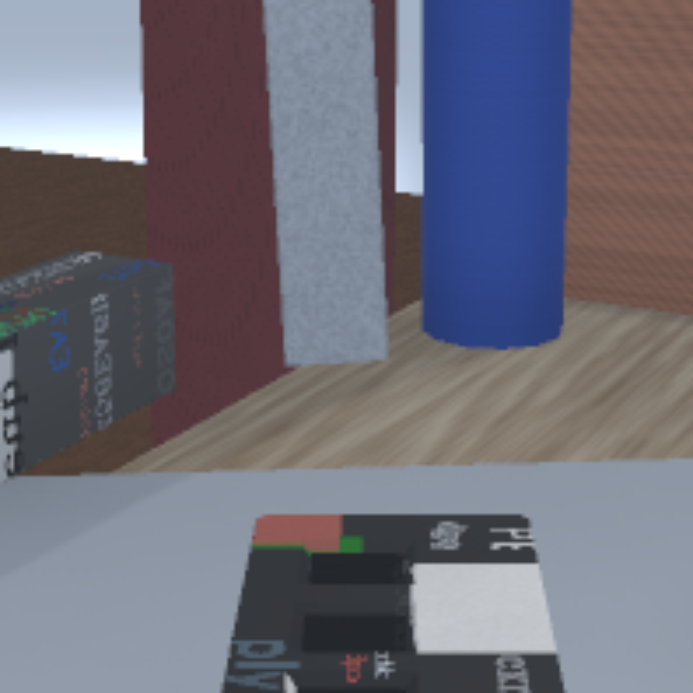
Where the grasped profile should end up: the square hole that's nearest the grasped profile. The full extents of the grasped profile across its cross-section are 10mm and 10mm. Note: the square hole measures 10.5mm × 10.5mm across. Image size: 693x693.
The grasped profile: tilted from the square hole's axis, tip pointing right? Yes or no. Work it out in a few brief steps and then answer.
Tip at (336, 350)
30 mm back along its center line: (319, 45)
If it were straight, that would be at (333, 45)
The difference has a component of 14.2 px left
At about 10.53 px/mm, that's 14.2 / 10.53 = 1.3 mm
Its back end leans asin(1.3 / 30) = 2° that way, so its tip points right
Answer: yes
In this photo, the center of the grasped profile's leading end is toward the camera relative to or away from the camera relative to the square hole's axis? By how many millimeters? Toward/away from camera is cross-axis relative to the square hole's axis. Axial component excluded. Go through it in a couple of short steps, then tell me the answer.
Tip at (336, 350), square hole at (353, 625)
Gap along the axis ≈ 27.9 mm
Pushed straight in, it lands at (338, 613)
Its miss has a component of 11.8 px away from the camera
Scale that way ≈ 4.02 px/mm
Offset = 11.8 / 4.02 = 2.9 mm
Answer: away, 2.9 mm
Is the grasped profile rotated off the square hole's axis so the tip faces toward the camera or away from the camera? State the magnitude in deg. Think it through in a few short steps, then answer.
If it were straight, the grasped profile would be seen about 75° from end-on
It's seen about 75° from end-on
Its back end leans 75 - 75 = 0°
Answer: 0°
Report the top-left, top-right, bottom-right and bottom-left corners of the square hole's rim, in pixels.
(304, 604), (405, 604), (406, 647), (299, 647)
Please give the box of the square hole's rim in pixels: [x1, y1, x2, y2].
[299, 604, 406, 647]
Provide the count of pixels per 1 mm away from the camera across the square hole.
4.1
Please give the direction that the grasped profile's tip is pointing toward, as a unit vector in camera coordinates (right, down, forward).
[0.05, 0.97, 0.22]
